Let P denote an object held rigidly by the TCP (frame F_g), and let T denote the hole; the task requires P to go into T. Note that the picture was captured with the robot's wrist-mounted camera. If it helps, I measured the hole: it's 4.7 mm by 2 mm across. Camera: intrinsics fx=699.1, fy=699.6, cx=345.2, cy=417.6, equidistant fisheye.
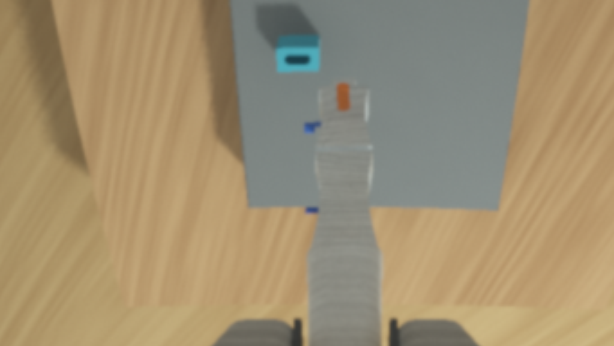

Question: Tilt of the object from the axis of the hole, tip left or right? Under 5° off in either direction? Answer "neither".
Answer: neither
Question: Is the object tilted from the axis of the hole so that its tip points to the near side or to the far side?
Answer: Near side
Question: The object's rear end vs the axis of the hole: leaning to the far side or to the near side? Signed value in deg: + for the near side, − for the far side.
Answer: -7
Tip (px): (343, 81)
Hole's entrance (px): (297, 59)
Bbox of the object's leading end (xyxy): [331, 77, 355, 84]
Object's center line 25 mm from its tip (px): (344, 169)
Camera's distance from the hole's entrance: 12.8 cm
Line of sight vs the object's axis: 30°
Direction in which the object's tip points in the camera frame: [0.00, -0.84, 0.54]
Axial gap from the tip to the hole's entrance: 9.0 mm
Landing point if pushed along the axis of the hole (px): (343, 62)
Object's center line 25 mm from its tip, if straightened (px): (343, 151)
